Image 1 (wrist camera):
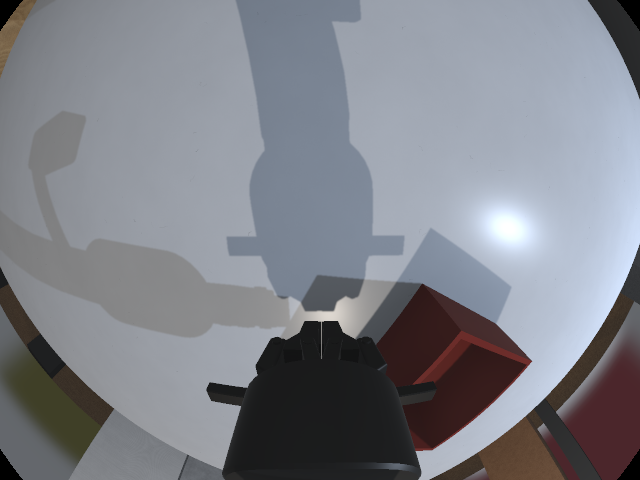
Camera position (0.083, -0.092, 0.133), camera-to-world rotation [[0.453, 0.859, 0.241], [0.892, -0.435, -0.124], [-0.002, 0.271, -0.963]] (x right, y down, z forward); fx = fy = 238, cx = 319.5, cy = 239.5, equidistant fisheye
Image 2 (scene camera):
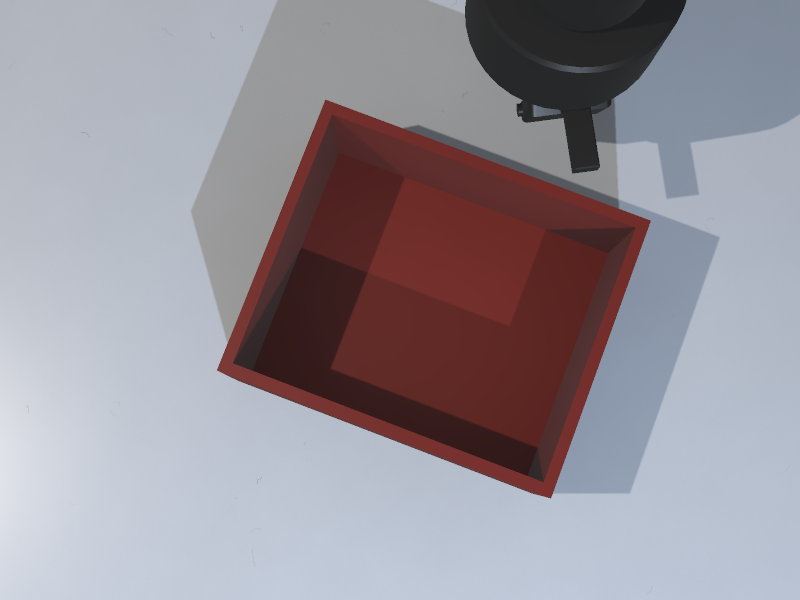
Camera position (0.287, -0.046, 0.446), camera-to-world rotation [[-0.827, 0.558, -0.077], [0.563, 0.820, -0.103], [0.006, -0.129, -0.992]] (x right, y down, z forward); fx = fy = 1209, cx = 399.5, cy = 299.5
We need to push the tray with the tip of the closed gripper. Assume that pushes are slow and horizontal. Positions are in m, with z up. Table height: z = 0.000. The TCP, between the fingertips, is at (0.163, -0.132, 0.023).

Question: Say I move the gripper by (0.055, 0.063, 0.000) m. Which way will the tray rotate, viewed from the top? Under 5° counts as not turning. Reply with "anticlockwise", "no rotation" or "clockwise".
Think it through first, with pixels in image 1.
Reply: The push goes from (321, 337) to (439, 351).
In image 1, it goes mostly right.
The center of mass is at (429, 378).
The push's line passes above the center of mass.
Pushing right, above the center of mass, turns it clockwise.
Answer: clockwise

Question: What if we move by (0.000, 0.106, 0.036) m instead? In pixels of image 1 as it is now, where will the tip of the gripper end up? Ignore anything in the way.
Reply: (523, 282)
